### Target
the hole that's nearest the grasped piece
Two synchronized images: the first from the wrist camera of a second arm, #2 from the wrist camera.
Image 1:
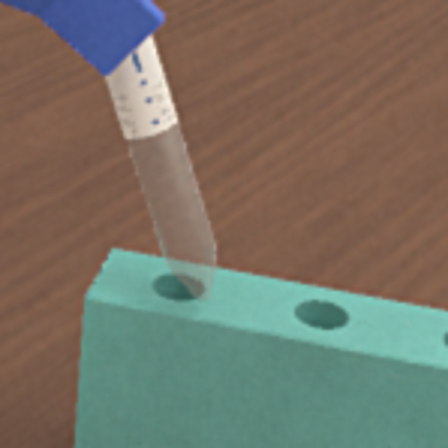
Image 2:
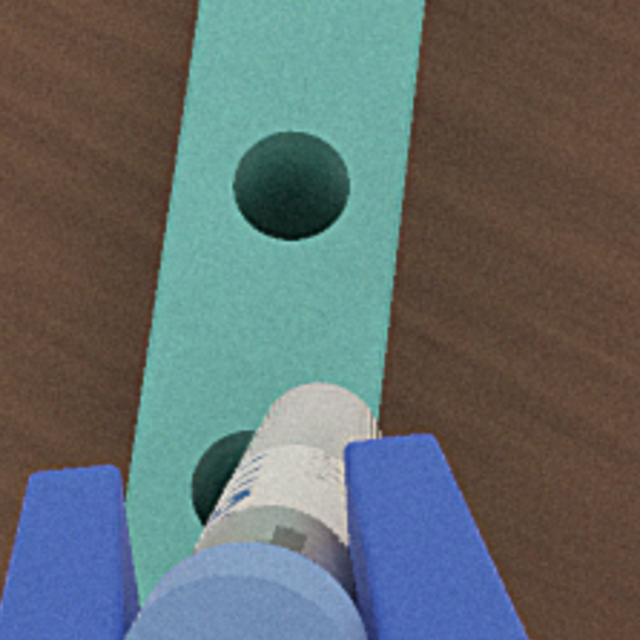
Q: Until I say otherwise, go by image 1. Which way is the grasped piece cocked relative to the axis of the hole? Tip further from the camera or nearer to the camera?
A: Nearer
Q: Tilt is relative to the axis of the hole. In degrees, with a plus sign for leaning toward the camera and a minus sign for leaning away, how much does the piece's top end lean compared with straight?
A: -6°
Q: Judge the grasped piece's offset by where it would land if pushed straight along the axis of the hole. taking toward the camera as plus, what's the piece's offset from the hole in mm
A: +7.1 mm
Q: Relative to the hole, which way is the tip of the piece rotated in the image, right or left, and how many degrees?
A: Right, 23 degrees
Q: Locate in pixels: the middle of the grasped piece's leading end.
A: [205, 298]
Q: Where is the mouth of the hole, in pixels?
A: [178, 287]
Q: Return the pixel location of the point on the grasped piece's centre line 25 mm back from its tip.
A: [170, 188]
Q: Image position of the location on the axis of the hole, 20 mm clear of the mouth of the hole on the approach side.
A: [187, 202]
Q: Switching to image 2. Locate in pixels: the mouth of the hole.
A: [251, 489]
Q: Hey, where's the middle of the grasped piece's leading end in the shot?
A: [325, 423]
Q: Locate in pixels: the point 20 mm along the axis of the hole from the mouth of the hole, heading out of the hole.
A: [249, 447]
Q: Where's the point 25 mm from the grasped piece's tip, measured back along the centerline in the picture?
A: [307, 479]
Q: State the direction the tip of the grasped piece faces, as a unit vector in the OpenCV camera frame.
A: [0.18, -0.12, 0.98]
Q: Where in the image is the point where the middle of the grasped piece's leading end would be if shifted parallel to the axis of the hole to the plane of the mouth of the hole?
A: [325, 427]
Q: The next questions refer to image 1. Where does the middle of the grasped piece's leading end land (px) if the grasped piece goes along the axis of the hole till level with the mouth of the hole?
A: [204, 307]
